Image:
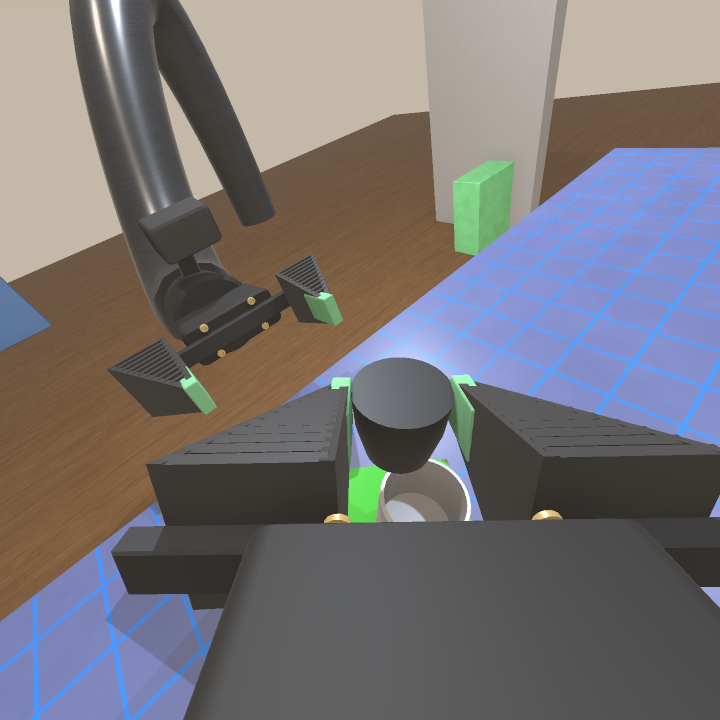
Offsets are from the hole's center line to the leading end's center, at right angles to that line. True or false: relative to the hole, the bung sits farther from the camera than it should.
True
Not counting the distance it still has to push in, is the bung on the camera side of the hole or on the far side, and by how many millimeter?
On the far side, 7.1 mm.
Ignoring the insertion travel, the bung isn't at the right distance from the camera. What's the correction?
Bring it closer to the camera.
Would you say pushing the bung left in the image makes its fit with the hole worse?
Yes
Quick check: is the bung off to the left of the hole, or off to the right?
It's off to the left.
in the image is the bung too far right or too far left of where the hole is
too far left
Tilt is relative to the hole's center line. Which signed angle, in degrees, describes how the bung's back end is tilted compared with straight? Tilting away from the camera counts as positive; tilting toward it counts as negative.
+2.0°
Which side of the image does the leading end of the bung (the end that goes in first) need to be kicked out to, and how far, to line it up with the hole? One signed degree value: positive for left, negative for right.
3.8°
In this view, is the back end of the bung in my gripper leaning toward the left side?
Yes
